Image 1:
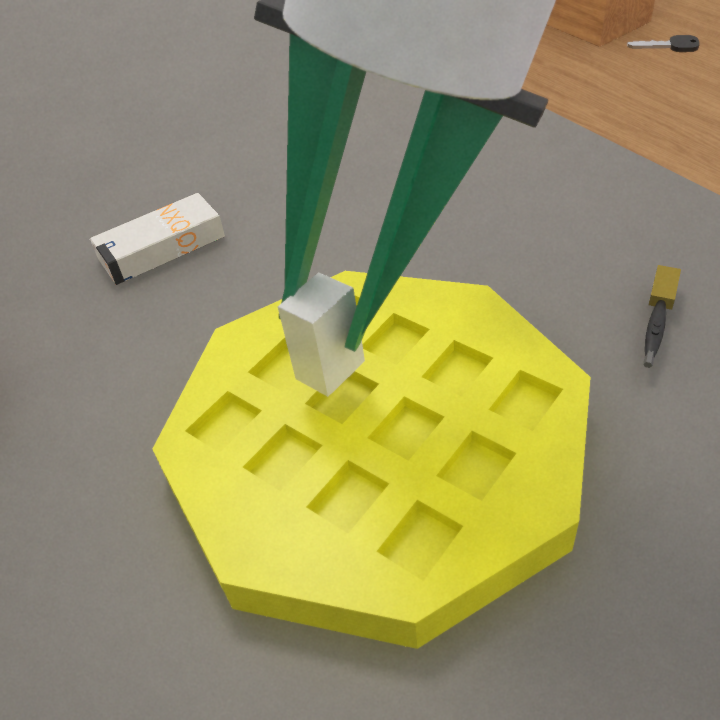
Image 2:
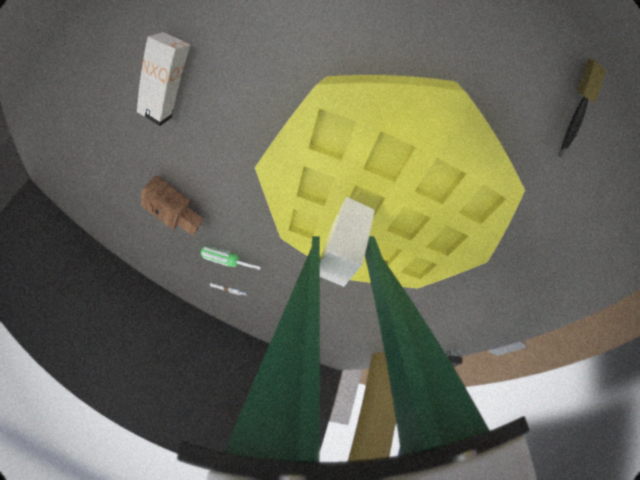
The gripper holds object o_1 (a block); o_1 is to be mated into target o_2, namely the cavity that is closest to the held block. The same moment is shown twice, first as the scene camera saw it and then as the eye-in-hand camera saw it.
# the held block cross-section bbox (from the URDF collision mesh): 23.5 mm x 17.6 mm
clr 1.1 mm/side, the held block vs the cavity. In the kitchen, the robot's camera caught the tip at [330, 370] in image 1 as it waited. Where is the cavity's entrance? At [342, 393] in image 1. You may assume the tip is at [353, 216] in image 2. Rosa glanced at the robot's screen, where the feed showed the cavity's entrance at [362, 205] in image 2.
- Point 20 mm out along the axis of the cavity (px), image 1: [337, 361]
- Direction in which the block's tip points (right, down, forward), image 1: [0.11, 0.70, 0.70]
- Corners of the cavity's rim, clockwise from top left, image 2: [355, 185], [385, 197], [369, 223], [342, 213]
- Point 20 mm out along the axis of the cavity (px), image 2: [358, 228]
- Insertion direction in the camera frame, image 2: [0.26, -0.75, 0.61]
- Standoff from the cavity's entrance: 12.0 mm
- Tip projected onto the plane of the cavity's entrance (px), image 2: [356, 203]
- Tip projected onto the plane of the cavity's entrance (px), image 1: [333, 389]

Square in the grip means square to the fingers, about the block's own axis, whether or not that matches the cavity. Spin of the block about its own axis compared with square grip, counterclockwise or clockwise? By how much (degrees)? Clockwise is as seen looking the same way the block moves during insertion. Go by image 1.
Clockwise, 16°

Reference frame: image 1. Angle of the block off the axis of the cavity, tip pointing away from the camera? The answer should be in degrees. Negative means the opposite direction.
-2

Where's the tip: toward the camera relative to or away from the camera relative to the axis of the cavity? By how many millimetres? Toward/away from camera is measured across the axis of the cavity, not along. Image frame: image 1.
Away, 3.0 mm

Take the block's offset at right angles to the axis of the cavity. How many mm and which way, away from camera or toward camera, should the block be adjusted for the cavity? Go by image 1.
3.0 mm toward the camera.
